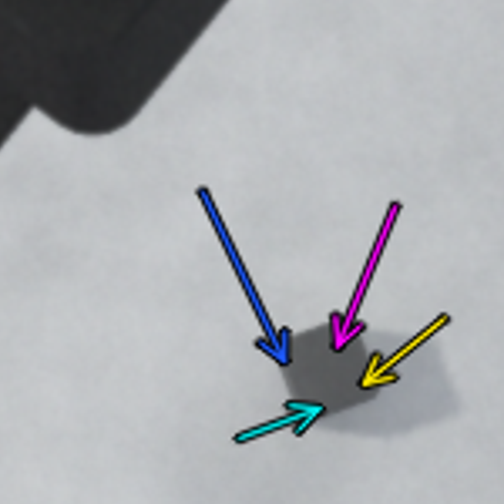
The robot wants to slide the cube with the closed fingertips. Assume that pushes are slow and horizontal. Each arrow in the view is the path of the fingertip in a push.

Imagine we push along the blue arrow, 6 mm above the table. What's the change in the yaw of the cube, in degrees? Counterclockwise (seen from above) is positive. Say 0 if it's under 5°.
25
